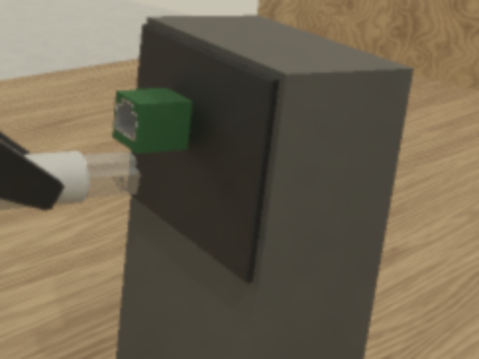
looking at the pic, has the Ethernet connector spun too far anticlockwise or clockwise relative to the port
clockwise
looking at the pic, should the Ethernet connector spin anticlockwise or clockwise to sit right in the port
anticlockwise
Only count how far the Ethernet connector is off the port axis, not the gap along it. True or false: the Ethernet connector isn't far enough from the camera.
True
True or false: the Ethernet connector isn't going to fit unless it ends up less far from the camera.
False
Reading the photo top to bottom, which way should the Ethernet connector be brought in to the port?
Toward the top
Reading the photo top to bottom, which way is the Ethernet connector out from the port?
Toward the bottom
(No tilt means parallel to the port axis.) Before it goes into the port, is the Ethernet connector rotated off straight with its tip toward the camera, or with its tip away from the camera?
It's rotated with its tip toward the camera.
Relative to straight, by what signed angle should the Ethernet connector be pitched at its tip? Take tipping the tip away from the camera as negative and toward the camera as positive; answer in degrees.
-5°
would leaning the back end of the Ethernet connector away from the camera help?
no
